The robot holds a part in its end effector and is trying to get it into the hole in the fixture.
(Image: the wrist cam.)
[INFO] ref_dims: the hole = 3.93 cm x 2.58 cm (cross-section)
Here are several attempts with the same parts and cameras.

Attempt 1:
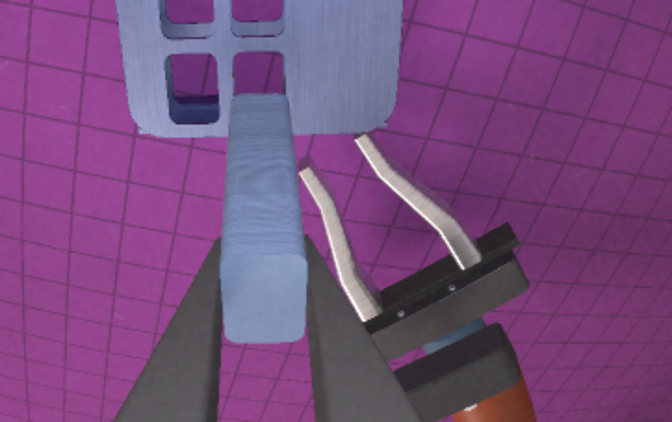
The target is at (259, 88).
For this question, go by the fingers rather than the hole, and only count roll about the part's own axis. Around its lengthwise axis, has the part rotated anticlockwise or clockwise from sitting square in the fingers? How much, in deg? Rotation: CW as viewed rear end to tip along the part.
0°
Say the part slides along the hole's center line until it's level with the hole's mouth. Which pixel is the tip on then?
(259, 88)
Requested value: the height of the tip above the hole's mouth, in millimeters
44.1 mm

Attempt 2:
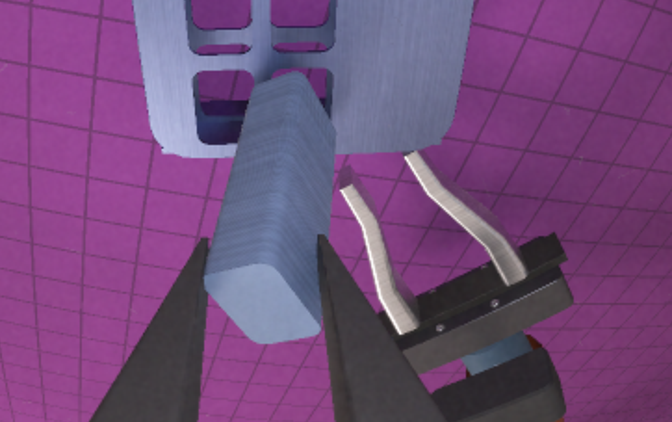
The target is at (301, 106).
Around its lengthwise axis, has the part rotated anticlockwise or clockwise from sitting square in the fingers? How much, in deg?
Anticlockwise, 27°
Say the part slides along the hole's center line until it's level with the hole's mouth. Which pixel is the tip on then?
(293, 106)
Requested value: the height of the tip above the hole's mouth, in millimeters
5.5 mm

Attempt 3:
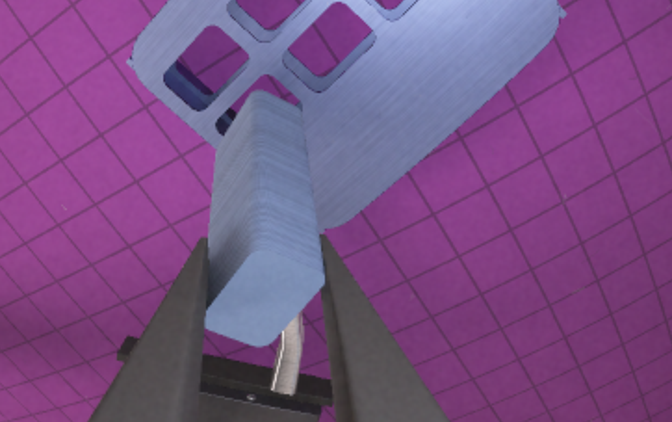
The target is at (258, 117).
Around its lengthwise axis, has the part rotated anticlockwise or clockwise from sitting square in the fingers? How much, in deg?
Clockwise, 31°
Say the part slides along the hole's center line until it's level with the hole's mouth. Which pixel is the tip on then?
(265, 113)
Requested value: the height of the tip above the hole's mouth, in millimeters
22.2 mm

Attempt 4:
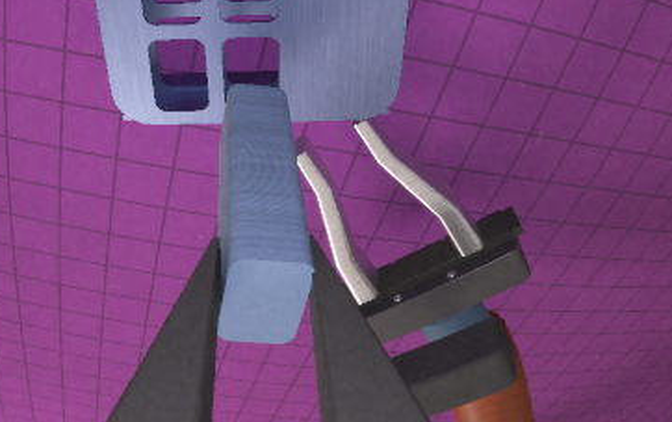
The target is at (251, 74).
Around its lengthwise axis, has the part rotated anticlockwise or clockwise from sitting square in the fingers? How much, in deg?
Clockwise, 10°
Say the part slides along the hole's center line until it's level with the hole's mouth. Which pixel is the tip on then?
(252, 88)
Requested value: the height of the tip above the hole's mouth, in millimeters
27.1 mm

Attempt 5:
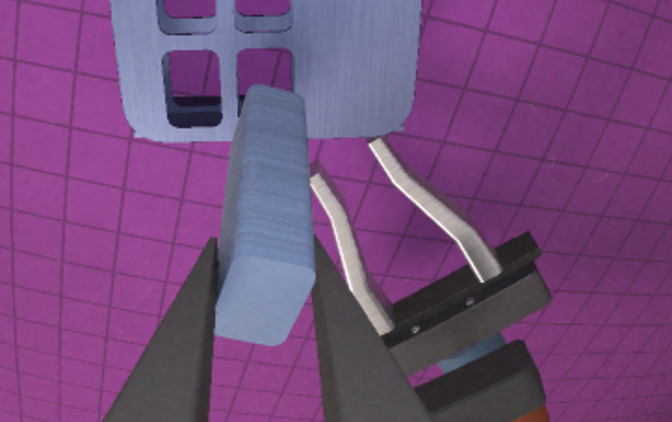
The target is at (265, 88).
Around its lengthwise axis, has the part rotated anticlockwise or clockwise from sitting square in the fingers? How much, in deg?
Clockwise, 17°
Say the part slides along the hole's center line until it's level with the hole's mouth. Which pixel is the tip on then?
(265, 103)
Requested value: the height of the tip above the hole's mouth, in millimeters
21.5 mm

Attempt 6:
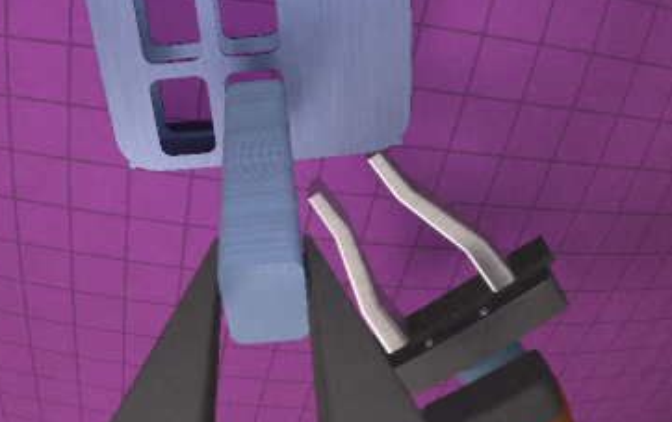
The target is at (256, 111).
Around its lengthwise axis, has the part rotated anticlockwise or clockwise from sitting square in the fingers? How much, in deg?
Anticlockwise, 5°
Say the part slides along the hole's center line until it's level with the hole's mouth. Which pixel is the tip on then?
(258, 106)
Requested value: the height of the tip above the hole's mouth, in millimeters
12.0 mm

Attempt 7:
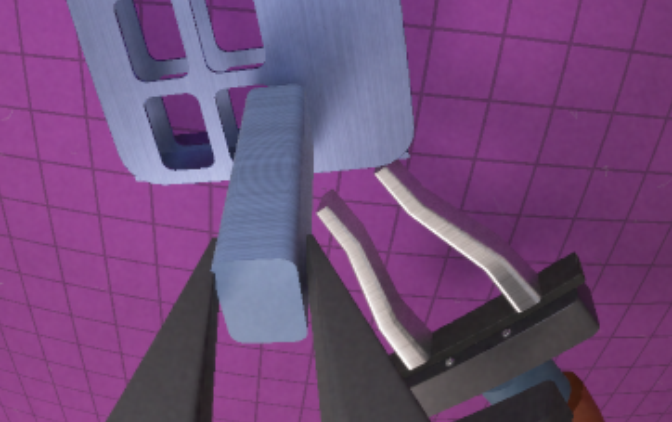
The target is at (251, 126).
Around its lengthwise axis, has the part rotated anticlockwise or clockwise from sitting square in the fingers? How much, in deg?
Anticlockwise, 8°
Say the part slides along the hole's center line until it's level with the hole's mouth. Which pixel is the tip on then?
(281, 123)
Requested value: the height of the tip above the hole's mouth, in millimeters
1.5 mm

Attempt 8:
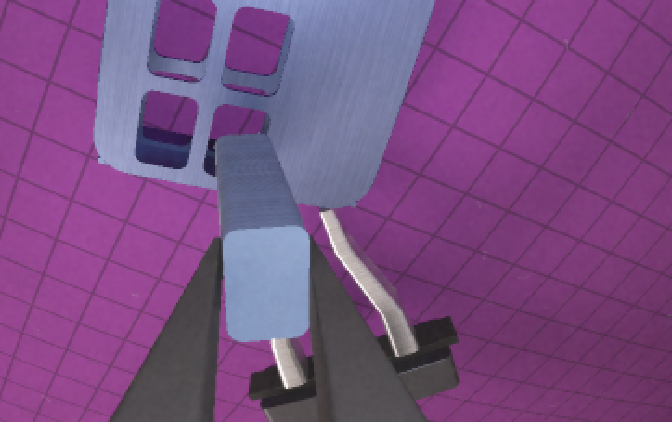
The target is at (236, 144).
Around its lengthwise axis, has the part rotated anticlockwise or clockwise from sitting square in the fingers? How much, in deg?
Anticlockwise, 1°
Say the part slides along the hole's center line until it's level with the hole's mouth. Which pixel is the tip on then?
(245, 155)
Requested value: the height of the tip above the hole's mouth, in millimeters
17.3 mm
